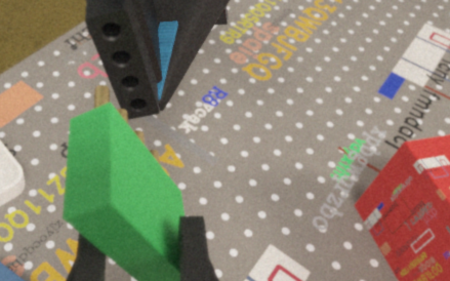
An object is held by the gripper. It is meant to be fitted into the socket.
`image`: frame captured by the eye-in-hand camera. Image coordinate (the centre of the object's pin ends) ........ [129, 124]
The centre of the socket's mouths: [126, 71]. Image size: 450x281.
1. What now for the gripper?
Tilt the object's rear end 4° away from the camera, pivoting on its leading end. Roll it 14° clockwise, as seen from its rear end. Move the object 7.3 mm toward the camera. Then push it straight in.

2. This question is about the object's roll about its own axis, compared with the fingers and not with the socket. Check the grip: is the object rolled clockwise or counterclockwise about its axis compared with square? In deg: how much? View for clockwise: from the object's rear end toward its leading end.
Counterclockwise, 28°

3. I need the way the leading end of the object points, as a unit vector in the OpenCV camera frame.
[-0.06, -0.70, 0.71]

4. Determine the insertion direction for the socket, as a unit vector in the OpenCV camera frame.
[-0.04, -0.75, 0.66]

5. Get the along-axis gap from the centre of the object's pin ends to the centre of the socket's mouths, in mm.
9.9 mm

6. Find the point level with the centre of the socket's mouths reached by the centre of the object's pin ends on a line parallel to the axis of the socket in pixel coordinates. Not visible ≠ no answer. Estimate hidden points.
[128, 93]
